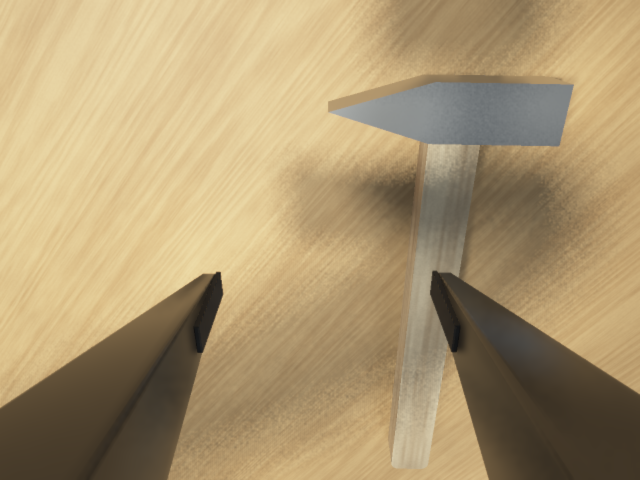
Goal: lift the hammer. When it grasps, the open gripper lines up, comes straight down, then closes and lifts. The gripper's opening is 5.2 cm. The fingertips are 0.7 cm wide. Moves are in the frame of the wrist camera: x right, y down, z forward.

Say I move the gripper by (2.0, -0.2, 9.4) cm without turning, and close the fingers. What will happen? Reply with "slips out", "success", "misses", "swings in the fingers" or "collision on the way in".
collision on the way in
